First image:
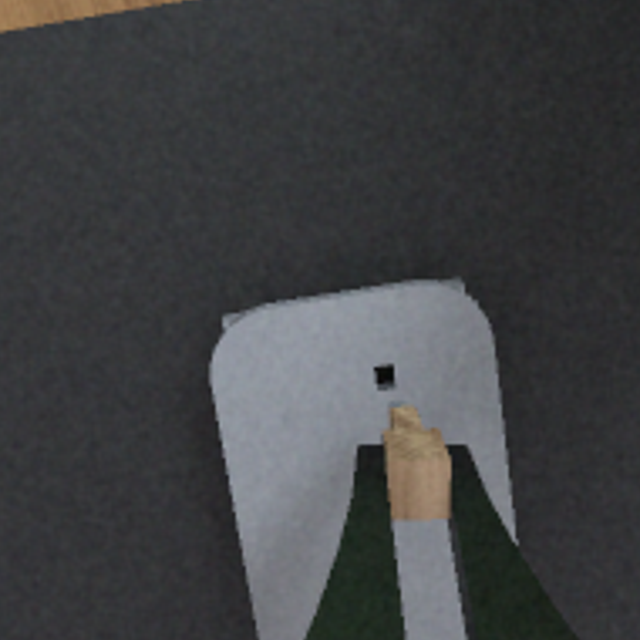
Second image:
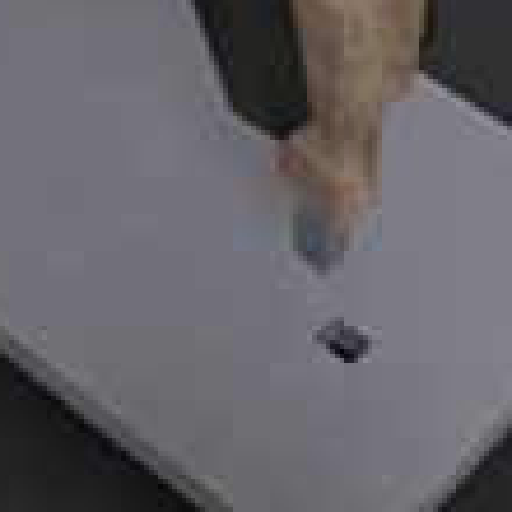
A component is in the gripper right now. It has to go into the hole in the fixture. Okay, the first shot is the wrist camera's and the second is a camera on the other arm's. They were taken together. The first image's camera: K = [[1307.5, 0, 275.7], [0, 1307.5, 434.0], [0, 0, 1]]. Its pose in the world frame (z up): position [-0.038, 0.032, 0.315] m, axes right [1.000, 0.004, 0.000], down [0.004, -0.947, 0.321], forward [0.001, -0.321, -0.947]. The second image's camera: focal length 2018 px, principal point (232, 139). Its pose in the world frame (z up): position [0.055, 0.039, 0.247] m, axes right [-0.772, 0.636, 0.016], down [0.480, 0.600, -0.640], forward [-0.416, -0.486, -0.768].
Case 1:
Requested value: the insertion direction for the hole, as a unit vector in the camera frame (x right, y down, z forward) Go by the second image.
[-0.02, 0.64, 0.77]

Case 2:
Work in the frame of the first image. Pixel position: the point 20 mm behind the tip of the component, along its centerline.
(409, 452)

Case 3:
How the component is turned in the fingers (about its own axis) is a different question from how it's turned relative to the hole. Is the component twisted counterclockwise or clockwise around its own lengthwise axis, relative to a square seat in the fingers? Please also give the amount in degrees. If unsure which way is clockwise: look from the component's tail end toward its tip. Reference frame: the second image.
Can't tell exactly from this view: somewhere between 17 degrees clockwise and 14 degrees counterclockwise. I'd look again from closer, or from another side.

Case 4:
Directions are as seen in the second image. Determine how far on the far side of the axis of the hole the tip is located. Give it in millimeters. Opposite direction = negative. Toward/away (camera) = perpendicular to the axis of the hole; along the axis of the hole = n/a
1.0

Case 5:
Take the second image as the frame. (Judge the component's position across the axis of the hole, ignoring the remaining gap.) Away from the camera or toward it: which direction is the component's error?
Away from the camera.

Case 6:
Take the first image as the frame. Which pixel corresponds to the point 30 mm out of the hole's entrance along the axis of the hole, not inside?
(400, 433)

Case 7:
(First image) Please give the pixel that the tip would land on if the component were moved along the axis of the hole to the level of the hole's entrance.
(392, 392)

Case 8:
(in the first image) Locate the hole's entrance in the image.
(385, 377)

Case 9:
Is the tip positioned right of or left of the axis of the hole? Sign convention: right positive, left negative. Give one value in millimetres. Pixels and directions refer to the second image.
-2.8

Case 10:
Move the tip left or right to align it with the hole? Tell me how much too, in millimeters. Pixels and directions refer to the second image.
2.8 mm right

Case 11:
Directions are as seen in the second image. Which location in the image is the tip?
(319, 255)

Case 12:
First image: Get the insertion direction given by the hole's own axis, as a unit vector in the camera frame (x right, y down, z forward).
[0.00, -0.32, 0.95]

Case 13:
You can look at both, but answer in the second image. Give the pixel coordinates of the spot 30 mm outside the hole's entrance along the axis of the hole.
(366, 124)

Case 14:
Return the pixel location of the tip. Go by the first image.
(397, 412)

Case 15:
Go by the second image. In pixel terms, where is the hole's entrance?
(343, 341)

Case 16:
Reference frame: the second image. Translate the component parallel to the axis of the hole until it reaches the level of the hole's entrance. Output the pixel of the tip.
(313, 328)

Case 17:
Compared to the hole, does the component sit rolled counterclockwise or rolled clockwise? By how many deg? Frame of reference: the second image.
Unclear from this view: probably between 15 degrees clockwise and 16 degrees counterclockwise. A closer look or another angle would help.

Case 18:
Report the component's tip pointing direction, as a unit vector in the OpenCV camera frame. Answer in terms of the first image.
[0.00, -0.32, 0.95]
